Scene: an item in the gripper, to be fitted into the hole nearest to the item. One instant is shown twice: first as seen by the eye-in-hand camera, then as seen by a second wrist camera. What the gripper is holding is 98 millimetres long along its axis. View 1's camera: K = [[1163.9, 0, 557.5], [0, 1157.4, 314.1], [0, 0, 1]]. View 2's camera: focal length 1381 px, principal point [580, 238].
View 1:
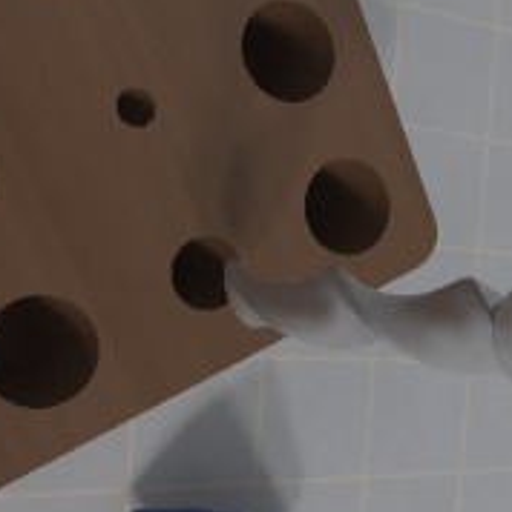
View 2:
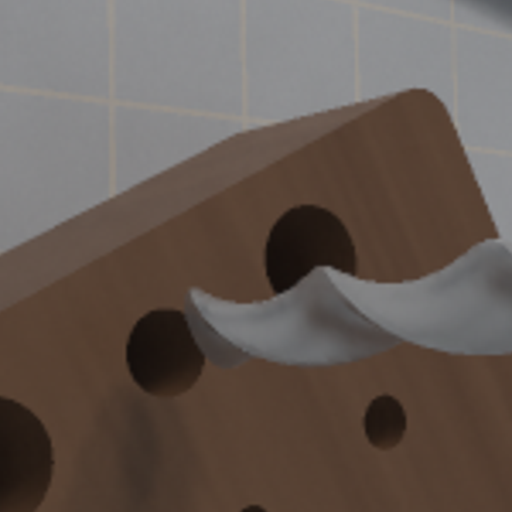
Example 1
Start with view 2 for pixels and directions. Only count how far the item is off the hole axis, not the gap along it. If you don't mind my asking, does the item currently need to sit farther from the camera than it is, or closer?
farther

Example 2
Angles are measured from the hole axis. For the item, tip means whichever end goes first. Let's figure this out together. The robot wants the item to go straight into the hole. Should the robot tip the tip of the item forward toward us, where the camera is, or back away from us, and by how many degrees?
Forward toward us, 3 degrees.

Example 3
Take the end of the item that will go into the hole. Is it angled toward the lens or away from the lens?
Away from the lens

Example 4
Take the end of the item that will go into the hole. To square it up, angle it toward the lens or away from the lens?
Toward the lens

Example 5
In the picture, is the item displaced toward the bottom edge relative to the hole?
No

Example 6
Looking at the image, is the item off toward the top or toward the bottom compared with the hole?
It's off toward the top of the image.
